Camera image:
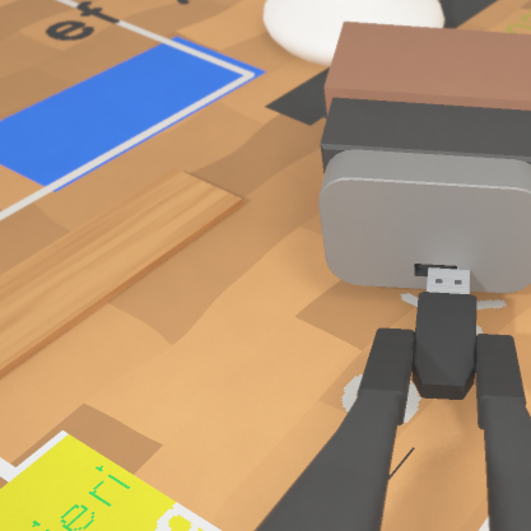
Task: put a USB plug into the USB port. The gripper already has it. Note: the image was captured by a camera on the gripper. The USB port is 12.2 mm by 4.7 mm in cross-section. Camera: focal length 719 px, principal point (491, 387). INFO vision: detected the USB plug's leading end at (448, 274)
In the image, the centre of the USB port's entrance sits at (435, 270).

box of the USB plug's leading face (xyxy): [427, 267, 470, 281]
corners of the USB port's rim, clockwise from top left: (414, 263), (457, 265), (456, 278), (414, 276)
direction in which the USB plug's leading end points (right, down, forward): [0.00, -0.77, 0.64]
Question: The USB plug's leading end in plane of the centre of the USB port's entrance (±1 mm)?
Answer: yes
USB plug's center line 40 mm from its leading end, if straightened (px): (443, 380)
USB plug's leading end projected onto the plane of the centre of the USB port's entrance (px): (448, 273)
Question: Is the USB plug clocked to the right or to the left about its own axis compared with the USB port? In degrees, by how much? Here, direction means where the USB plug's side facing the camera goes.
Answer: right, 0.8°
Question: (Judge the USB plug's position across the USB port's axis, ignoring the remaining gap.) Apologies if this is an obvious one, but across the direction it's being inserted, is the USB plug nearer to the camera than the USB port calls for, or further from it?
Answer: further
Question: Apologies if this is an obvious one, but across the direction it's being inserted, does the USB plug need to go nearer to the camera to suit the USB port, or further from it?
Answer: nearer
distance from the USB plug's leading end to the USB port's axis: 4 mm
